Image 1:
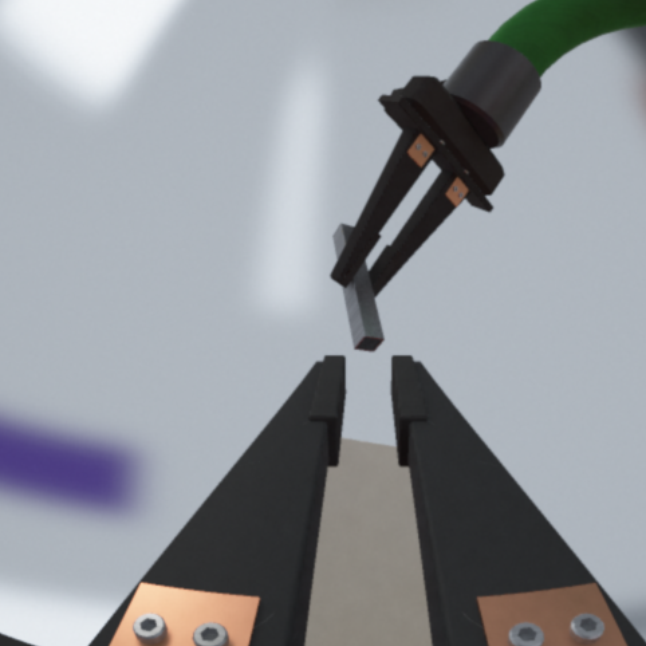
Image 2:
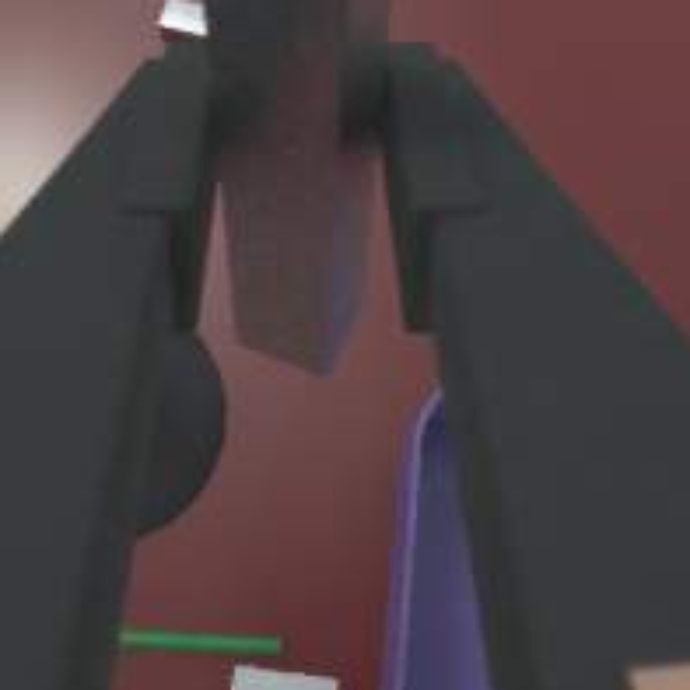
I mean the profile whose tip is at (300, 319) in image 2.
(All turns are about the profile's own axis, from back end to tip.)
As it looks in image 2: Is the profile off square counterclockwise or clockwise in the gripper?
clockwise

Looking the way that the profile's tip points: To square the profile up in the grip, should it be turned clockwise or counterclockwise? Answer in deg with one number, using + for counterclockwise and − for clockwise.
23.7

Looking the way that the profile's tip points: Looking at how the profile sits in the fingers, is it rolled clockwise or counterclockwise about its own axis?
clockwise

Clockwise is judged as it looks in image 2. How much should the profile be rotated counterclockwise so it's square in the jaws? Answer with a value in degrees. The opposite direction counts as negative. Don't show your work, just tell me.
23.7
